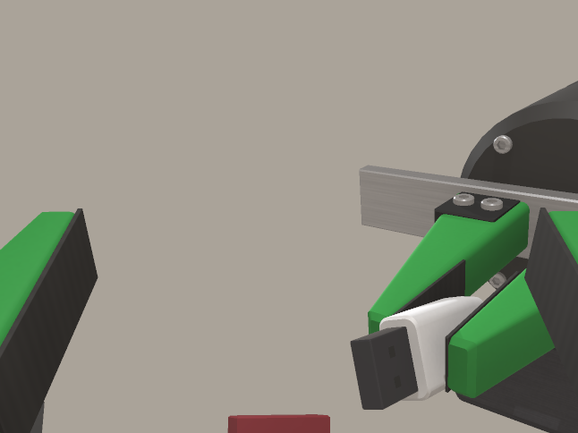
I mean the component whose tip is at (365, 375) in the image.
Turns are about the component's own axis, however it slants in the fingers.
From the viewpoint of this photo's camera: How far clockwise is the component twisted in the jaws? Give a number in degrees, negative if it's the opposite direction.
-20
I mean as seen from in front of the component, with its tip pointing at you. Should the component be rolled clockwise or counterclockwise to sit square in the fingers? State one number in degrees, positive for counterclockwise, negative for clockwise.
-20
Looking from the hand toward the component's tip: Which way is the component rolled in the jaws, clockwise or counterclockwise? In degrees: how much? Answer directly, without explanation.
clockwise, 20°
